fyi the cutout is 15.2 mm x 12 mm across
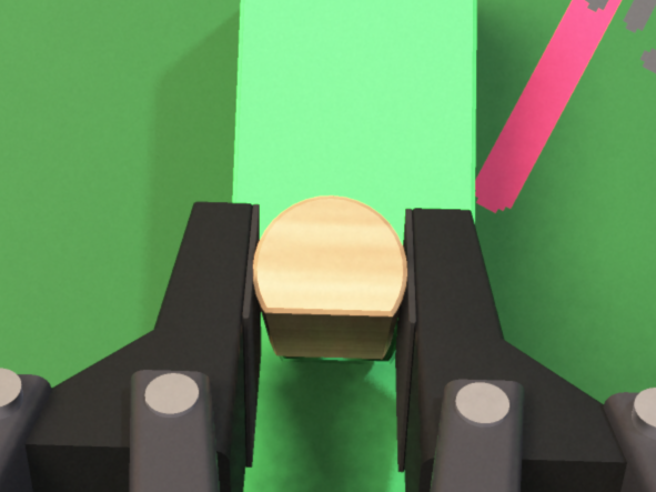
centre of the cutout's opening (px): (337, 322)
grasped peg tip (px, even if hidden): (330, 321)
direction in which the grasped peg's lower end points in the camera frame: [0.01, 0.29, 0.96]

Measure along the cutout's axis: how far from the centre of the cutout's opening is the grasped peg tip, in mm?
Hard to tell from nearly end-on: probably 0 to 16 mm. A side view would help.
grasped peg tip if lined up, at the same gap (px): (337, 321)
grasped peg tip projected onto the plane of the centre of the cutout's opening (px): (330, 322)
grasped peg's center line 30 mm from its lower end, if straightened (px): (328, 308)

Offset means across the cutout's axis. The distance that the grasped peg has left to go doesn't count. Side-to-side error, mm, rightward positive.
-0.8 mm

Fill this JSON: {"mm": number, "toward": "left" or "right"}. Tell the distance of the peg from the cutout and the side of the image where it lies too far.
{"mm": 0.8, "toward": "left"}

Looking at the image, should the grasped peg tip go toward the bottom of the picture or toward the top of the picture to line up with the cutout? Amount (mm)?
0.0 mm

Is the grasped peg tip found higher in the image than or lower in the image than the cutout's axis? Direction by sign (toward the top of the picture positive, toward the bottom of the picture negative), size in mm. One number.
0.0

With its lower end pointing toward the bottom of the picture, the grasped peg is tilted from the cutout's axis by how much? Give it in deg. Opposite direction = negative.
7

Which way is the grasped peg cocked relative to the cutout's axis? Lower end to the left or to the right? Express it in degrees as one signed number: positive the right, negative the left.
0

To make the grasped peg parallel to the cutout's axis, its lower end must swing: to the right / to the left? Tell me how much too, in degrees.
0°
